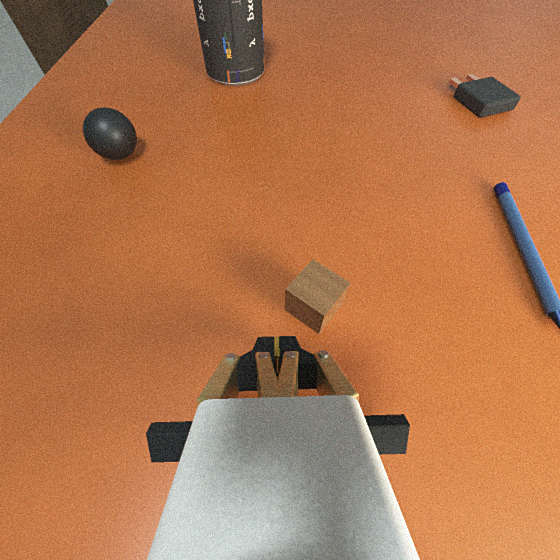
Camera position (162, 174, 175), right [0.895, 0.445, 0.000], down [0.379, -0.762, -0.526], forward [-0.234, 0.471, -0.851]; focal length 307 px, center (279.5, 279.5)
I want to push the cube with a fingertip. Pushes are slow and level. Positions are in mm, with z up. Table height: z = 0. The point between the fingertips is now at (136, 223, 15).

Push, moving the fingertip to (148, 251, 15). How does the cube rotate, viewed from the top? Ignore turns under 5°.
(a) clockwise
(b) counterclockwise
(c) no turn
b

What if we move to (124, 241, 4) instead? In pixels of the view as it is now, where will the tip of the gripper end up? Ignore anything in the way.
(272, 319)

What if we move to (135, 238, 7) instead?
(287, 329)

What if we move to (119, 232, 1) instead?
(259, 330)
